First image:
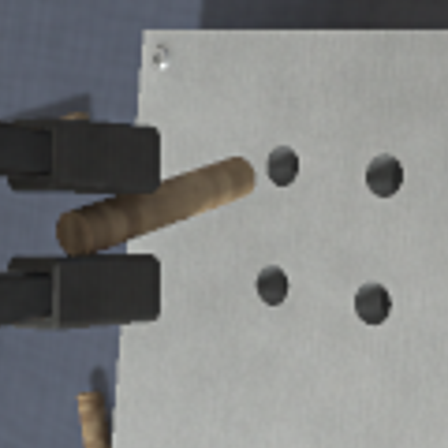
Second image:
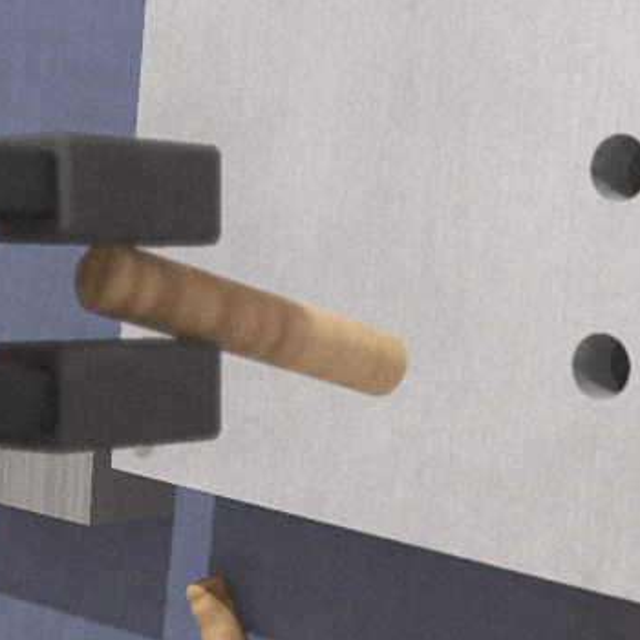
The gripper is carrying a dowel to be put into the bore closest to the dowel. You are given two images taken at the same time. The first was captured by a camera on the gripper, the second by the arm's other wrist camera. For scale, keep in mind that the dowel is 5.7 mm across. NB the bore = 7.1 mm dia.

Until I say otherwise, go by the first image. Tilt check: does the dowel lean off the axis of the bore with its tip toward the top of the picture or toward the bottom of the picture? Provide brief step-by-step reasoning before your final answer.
Tip at (241, 176)
30 mm back along its center line: (92, 228)
If it were straight, that would be at (76, 167)
The difference has a component of 59.5 px toward the bottom of the picture
At about 8.62 px/mm, that's 59.5 / 8.62 = 6.9 mm
Its rear end leans asin(6.9 / 30) = 13° that way, so its tip points toward the top of the picture
Answer: Up

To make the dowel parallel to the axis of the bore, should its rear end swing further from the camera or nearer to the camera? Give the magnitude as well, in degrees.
Further, 4 degrees

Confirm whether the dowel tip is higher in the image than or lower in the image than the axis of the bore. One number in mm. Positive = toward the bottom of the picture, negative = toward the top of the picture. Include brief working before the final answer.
Tip at (241, 176), bore at (384, 175)
Gap along the axis ≈ 35.6 mm
Pushed straight in, it lands at (384, 183)
Its miss has a component of 7.2 px toward the bottom of the picture
Scale that way ≈ 6.29 px/mm
Offset = 7.2 / 6.29 = 1.1 mm
Answer: 1.1
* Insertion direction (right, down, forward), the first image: [0.65, 0.00, 0.76]
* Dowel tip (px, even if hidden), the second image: (387, 366)
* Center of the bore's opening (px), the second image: (600, 366)
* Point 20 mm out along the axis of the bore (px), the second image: (489, 373)
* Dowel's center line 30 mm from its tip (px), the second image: (130, 285)
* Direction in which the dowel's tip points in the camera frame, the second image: [0.68, 0.23, 0.70]
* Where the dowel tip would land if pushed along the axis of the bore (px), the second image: (600, 355)

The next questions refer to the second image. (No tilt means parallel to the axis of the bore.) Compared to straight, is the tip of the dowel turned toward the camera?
Yes

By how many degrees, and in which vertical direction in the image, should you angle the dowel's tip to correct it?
14° up

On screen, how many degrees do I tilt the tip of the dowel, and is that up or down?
14°, up
